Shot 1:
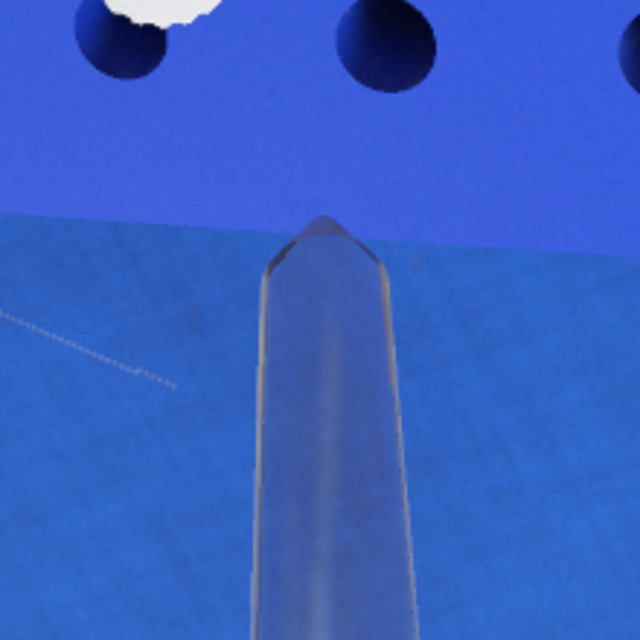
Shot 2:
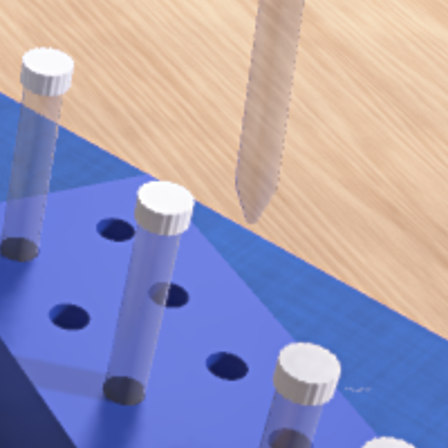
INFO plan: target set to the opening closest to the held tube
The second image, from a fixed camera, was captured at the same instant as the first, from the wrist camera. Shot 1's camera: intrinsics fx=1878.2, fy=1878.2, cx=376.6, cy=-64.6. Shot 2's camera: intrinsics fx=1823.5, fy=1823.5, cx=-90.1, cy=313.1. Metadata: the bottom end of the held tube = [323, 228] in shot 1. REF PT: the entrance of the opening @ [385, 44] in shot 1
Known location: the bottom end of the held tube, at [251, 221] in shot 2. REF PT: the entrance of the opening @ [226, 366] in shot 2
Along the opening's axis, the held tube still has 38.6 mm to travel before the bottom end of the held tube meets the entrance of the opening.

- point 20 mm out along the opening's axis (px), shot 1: [327, 124]
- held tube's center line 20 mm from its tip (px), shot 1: [327, 385]
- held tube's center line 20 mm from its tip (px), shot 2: [263, 135]
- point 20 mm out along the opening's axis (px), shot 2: [244, 300]
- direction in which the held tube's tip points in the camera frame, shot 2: [-0.06, 0.93, 0.37]
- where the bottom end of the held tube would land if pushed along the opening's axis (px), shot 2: [217, 352]
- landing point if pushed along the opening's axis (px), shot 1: [436, 52]

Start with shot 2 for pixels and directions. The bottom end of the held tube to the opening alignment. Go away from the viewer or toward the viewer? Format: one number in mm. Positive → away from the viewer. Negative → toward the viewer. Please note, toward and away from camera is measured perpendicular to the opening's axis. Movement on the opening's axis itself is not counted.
-4

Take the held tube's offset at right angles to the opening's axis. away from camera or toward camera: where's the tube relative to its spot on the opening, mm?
away from camera, 4 mm

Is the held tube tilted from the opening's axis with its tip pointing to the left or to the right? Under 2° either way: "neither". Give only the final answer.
right

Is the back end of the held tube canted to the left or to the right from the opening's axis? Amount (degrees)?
6° left

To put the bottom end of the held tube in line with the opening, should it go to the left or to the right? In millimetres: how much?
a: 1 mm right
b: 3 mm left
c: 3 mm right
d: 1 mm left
c

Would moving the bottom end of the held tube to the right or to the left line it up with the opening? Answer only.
right

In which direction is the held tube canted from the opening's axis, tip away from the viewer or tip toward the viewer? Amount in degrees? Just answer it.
17° toward

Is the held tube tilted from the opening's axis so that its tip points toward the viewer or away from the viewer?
toward
